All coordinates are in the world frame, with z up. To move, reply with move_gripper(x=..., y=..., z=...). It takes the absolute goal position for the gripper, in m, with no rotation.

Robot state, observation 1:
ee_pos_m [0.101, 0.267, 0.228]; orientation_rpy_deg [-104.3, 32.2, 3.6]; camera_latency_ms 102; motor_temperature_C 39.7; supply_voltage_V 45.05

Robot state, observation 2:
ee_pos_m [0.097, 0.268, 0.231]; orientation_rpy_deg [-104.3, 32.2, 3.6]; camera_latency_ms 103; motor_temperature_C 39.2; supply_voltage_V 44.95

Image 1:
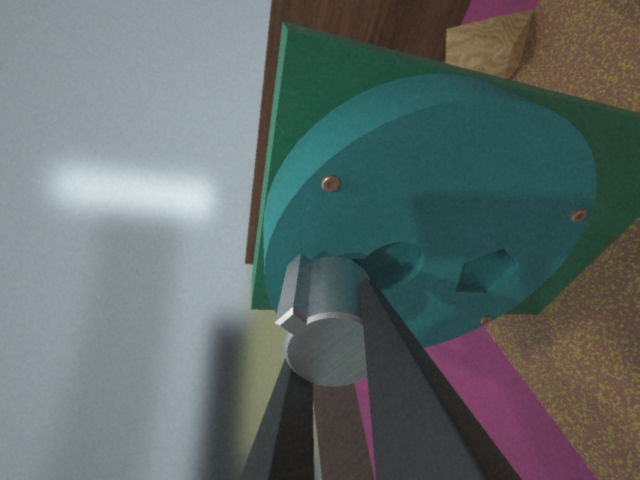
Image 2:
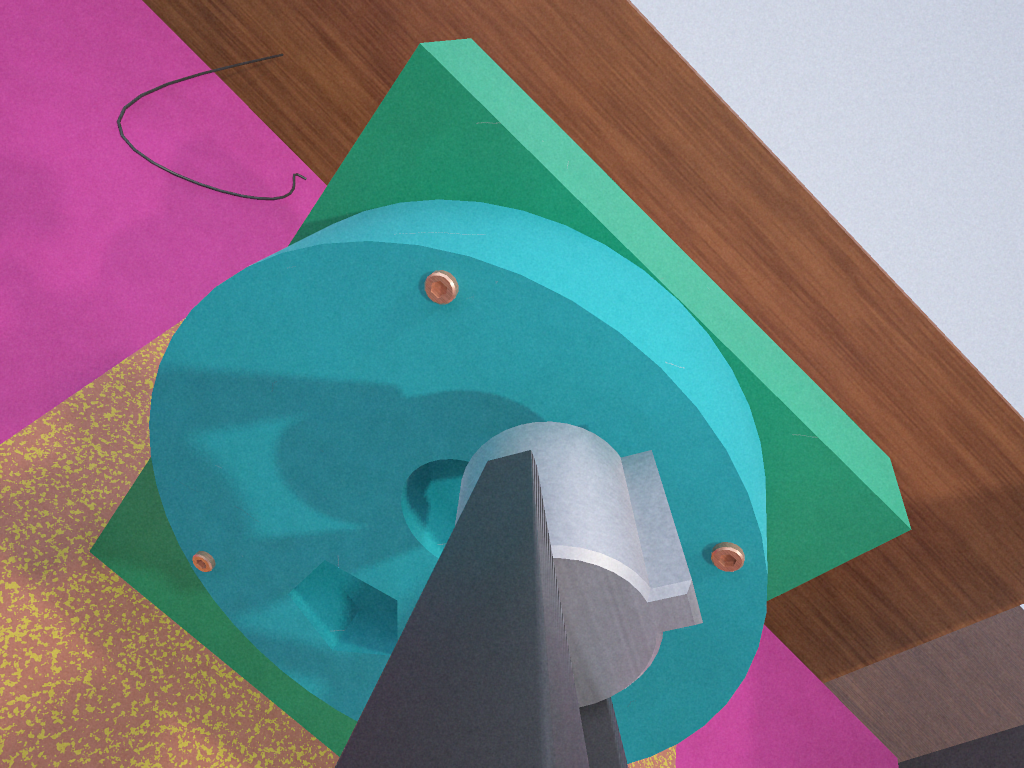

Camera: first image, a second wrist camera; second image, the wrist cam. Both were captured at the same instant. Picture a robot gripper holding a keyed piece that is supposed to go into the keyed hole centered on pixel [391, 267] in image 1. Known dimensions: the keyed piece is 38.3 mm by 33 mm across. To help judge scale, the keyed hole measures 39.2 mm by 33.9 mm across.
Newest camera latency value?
103 ms
